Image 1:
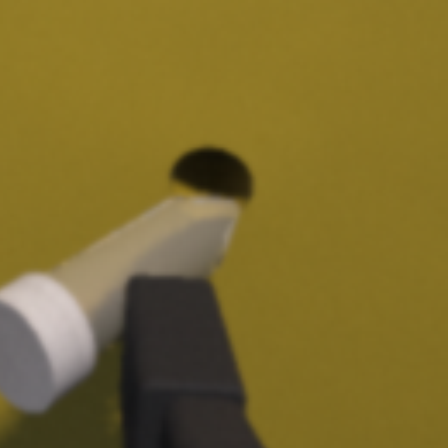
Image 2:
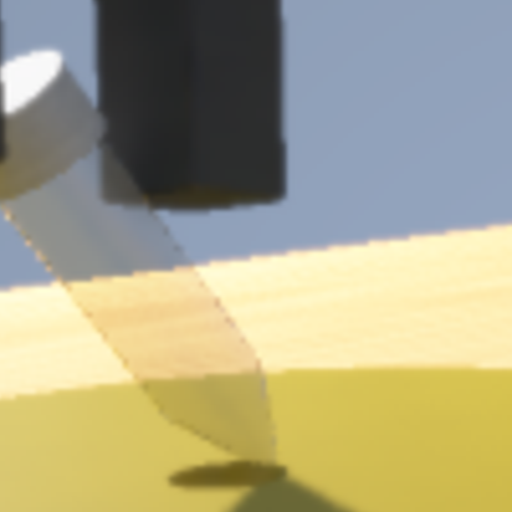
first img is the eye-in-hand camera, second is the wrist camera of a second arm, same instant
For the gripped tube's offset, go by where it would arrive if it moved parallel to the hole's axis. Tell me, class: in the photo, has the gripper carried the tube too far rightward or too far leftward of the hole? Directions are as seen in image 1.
It has carried it too far rightward.

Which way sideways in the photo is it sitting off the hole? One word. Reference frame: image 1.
right

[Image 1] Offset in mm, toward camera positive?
-2.8 mm

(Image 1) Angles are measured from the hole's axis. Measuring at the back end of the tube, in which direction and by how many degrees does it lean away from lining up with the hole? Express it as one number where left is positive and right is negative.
+32°
